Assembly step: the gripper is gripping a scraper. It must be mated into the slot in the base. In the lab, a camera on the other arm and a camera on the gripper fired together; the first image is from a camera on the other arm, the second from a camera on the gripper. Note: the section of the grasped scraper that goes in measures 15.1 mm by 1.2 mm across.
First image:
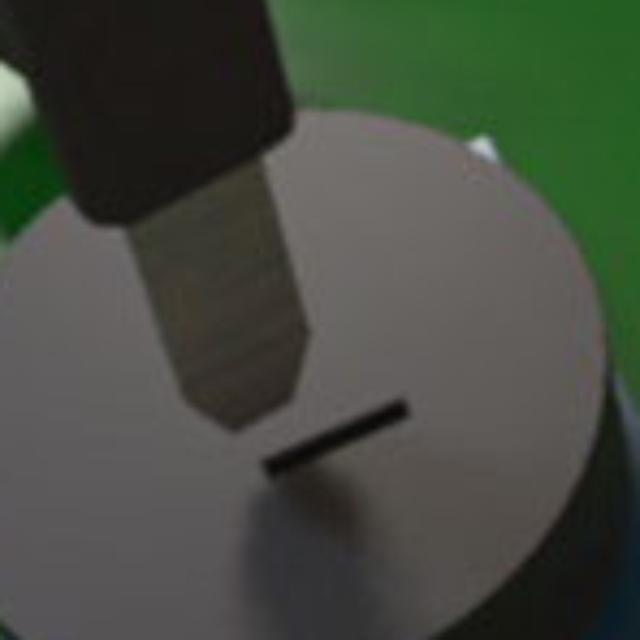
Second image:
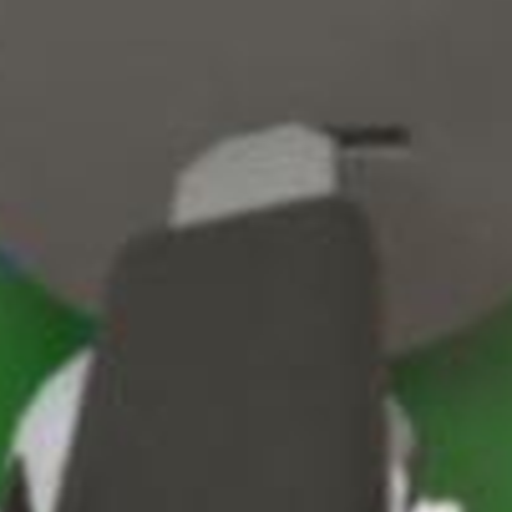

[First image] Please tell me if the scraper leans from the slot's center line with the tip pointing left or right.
left
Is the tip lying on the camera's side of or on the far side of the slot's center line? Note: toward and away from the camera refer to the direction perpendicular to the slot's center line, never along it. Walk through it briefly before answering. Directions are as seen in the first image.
The first image: tip at (262, 417), slot at (335, 438)
The second image: tip at (261, 135), slot at (328, 142)
Let g be the gap along the axis, d the offset away from the first image's camera, and s the offset to the right in the first image
s ≈ -6.3 mm
In the first image it looks 4.8 mm out along the axis: 0.57 g + 0.82 d + 0.02 s = 4.8
In the second image it looks 0.4 mm out along the axis: 0.46 g - 0.88 d - 0.15 s = 0.4
Solving: g = 4.4 mm, d = 2.9 mm
Answer: far side
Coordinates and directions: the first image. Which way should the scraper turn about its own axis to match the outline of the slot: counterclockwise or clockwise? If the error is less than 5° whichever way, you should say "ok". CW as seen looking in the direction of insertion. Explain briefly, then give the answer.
Across its tip, its midline runs from (233, 434) to (291, 401)
Matched to the slot, that would run from (230, 430) to (294, 405)
So it's rolled about 11° counterclockwise
Answer: clockwise
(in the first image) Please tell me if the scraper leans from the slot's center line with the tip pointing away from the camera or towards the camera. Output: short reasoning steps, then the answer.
If it were straight, the scraper would be seen about 35° from end-on
It's seen about 44° from end-on
Its back end leans 44 - 35 = 9° away from the camera, so its tip points towards the camera
Answer: towards
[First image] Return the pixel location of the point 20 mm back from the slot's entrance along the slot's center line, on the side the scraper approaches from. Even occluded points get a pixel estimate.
(294, 332)
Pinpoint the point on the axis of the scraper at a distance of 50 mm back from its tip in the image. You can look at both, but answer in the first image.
(149, 52)
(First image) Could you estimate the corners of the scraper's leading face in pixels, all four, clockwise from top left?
(231, 432), (290, 399), (292, 402), (234, 435)
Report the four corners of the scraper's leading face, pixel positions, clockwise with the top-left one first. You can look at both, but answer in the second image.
(225, 140), (294, 124), (296, 129), (227, 145)
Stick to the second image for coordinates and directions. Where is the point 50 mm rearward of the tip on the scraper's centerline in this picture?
(241, 333)
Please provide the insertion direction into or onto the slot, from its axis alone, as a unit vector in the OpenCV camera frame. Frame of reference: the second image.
[-0.01, -0.62, 0.78]
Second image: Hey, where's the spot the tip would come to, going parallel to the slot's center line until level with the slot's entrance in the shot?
(265, 114)
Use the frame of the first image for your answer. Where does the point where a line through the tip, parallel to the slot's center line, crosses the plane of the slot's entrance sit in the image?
(271, 440)
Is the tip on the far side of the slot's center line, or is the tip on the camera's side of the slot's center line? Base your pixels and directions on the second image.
camera's side
